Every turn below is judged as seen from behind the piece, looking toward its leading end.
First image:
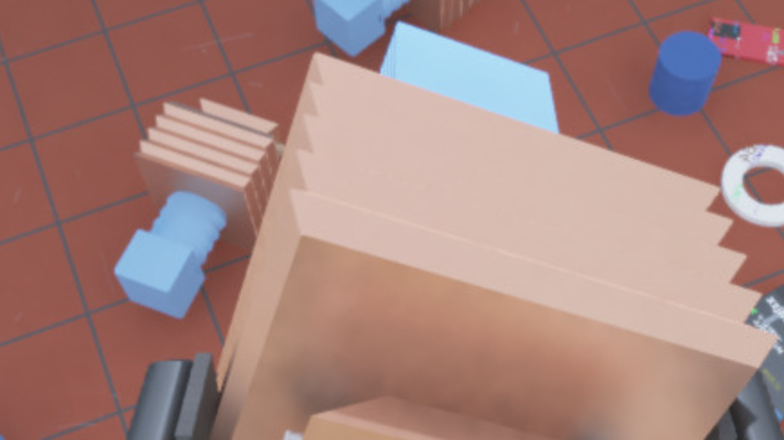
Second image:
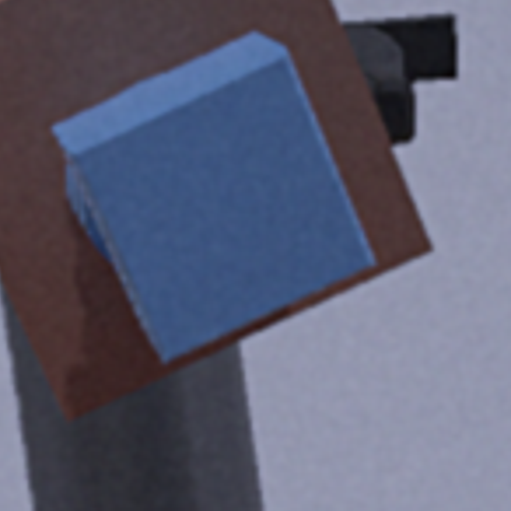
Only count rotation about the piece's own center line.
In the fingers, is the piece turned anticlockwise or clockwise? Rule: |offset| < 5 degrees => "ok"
Clockwise
